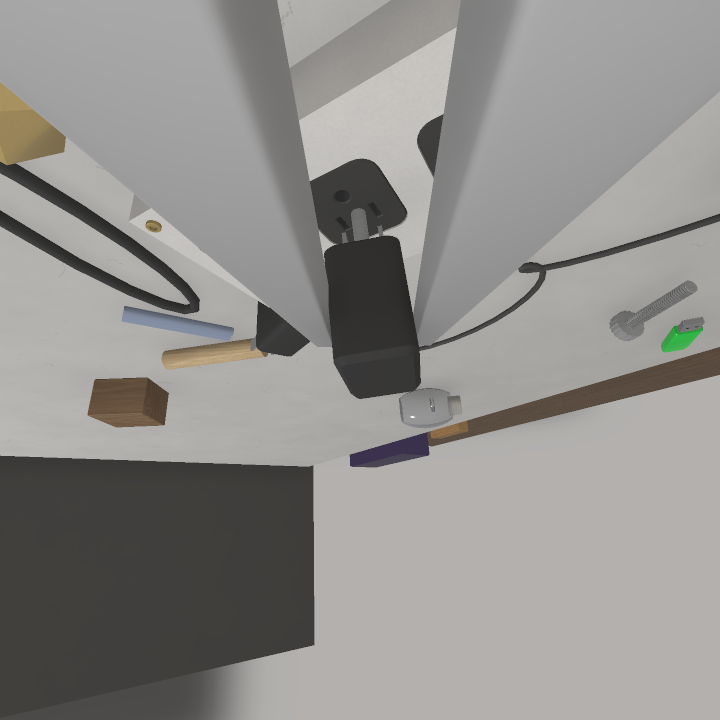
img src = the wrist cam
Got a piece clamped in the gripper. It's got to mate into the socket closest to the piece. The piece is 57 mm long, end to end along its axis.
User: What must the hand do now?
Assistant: Swing the piece's rear end 3° left, pivoting on its leading end. Twist it 21° counterclockwise, as seen from its rear end. Move the piece 3 mm left and 5 mm to the near side. Then push it straight in.
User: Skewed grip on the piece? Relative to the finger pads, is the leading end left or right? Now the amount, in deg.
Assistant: Left, 6°
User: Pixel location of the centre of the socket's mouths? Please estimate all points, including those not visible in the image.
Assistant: x=351, y=208
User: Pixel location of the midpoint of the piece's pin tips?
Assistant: x=360, y=224
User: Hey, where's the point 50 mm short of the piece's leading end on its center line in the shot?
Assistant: x=378, y=356
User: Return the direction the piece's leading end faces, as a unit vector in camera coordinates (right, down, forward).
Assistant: [-0.11, -0.91, 0.40]
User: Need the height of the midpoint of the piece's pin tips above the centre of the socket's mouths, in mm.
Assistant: 3 mm
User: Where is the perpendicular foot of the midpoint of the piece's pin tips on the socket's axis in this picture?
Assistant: x=351, y=215
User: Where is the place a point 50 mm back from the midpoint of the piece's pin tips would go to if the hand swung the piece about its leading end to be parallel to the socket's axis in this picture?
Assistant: x=369, y=359
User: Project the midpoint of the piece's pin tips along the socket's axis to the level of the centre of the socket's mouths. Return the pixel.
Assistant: x=360, y=217
